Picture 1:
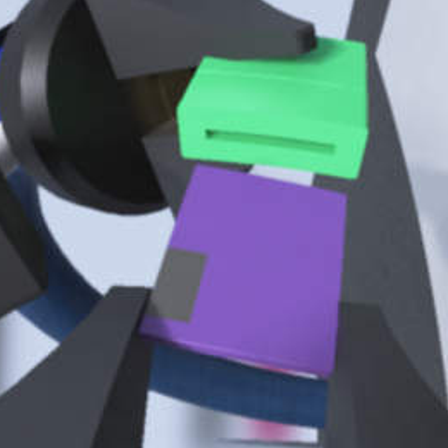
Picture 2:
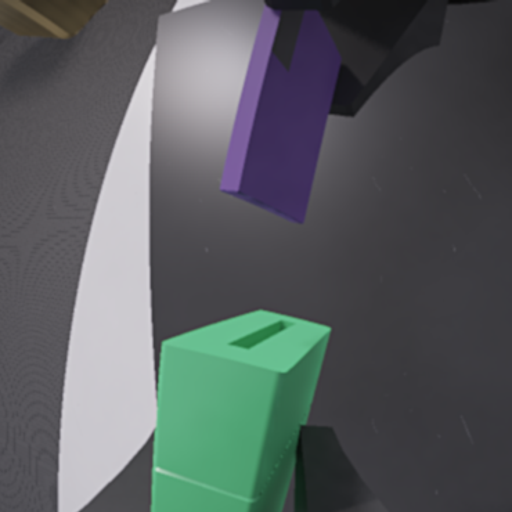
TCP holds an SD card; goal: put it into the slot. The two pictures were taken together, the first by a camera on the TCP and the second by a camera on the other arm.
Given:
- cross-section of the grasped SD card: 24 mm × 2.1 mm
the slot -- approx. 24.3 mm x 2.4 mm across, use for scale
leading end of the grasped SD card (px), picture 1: (270,182)
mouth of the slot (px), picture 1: (270,140)
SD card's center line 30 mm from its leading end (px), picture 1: (237,342)
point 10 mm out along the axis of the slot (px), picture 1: (262,173)
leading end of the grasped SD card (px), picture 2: (270,210)
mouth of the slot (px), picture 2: (268,331)
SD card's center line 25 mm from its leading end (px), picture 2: (305,53)
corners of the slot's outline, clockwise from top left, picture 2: (226,344), (281,319), (296,323), (248,349)
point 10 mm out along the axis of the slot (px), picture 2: (284,257)
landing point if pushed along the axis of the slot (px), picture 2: (247,323)
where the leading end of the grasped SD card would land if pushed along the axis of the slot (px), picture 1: (282,126)

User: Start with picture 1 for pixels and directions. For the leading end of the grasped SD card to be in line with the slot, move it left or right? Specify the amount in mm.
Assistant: left, 1.7 mm

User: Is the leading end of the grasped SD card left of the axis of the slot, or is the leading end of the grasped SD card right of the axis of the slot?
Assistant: right

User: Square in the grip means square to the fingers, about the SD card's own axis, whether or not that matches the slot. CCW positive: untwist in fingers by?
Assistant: +5.4°

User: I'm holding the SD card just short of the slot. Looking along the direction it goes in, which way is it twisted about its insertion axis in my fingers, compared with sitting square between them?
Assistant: Clockwise

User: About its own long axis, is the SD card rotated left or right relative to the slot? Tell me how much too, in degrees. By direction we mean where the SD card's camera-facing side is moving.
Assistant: right, 5.4 degrees

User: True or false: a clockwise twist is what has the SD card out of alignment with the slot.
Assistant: True

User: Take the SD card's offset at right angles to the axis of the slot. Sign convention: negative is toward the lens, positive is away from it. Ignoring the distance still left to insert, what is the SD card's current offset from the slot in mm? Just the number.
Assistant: -3.9

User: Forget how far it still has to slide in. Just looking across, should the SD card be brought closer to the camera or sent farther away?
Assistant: farther away
